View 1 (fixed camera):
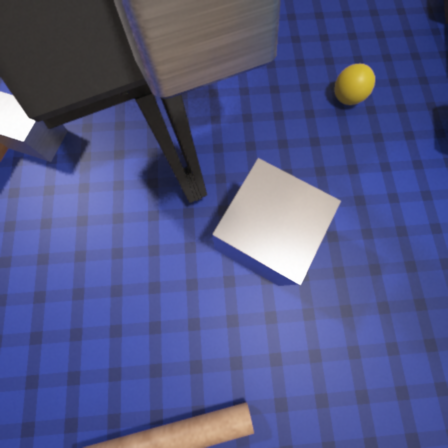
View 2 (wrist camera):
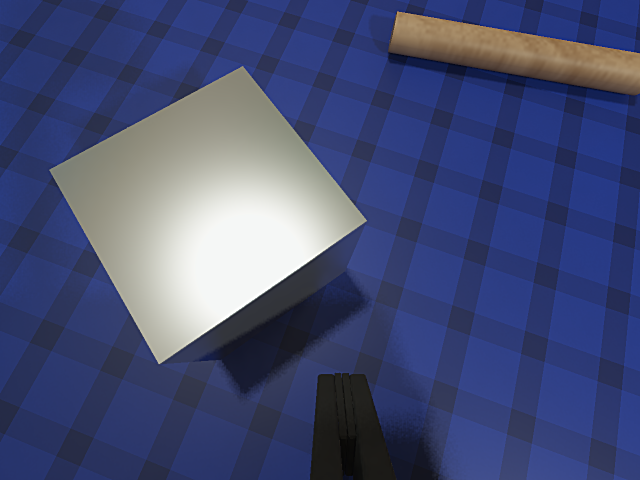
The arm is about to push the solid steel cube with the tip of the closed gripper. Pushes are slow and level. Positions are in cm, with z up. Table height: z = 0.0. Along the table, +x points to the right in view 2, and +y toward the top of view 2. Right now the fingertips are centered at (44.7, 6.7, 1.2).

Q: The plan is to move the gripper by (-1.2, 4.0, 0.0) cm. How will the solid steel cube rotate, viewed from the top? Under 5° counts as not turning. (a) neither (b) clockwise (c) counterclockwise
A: c
